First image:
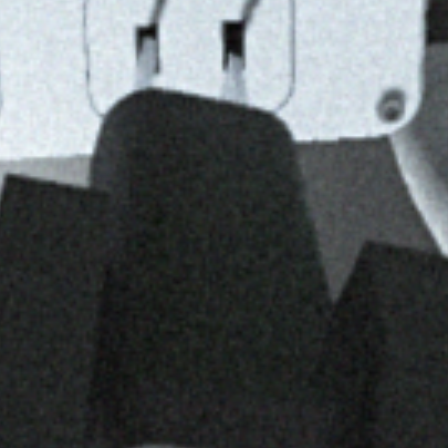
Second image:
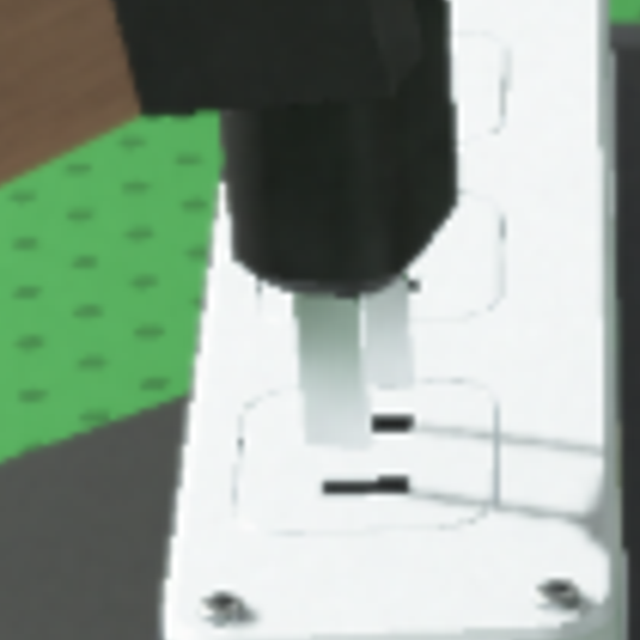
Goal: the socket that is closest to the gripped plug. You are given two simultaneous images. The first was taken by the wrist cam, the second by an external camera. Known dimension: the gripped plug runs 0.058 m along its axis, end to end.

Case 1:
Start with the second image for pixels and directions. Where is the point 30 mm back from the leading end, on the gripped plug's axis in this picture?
x=338, y=118
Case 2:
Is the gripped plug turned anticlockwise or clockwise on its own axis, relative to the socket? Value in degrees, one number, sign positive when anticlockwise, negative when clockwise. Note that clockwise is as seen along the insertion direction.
-17
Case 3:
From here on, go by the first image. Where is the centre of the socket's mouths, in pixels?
x=190, y=47
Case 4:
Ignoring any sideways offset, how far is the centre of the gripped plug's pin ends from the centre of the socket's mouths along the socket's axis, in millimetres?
3.7 mm
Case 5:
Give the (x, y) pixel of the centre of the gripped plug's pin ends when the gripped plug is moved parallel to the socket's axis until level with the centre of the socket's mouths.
x=186, y=50
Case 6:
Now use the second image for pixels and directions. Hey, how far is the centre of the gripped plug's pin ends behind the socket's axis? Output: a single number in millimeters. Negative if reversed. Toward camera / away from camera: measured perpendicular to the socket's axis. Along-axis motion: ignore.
0.6
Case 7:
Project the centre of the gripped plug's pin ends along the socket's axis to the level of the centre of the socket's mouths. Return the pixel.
x=363, y=452
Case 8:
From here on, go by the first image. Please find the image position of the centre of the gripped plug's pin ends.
x=187, y=65
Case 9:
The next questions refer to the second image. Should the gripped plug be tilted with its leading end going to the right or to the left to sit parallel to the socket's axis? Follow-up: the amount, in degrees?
0°
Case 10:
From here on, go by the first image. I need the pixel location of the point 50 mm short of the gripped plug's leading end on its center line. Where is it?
x=208, y=413
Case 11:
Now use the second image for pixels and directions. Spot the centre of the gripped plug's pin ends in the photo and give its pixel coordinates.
x=361, y=416
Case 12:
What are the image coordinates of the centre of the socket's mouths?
x=368, y=455
